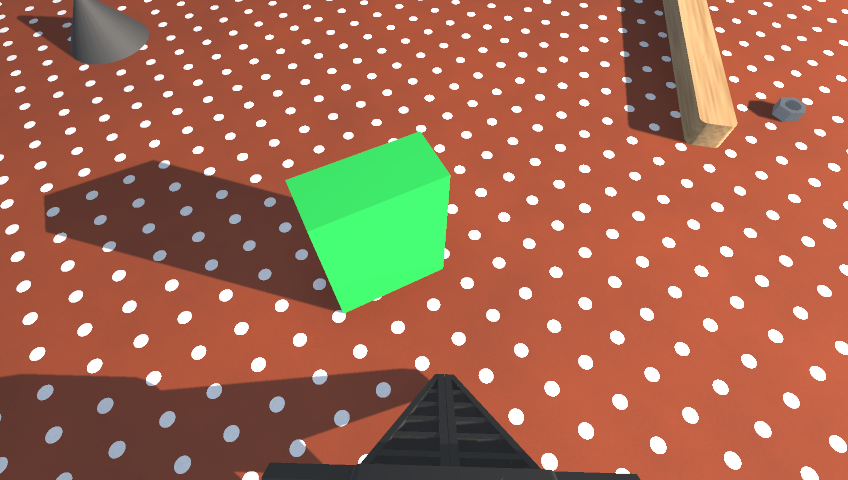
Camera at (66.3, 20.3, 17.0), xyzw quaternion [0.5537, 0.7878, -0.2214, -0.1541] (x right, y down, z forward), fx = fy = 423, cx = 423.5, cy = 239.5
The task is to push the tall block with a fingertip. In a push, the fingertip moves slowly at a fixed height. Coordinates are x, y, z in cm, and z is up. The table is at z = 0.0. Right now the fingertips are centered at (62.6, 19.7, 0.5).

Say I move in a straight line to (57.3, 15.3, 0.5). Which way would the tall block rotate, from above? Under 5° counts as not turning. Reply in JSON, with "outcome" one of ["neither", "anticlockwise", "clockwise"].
{"outcome": "anticlockwise"}

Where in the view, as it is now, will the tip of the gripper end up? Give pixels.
(389, 238)

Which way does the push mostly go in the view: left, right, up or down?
up

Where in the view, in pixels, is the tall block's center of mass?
(377, 232)

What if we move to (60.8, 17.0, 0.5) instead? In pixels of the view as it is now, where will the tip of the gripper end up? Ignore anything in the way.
(395, 318)
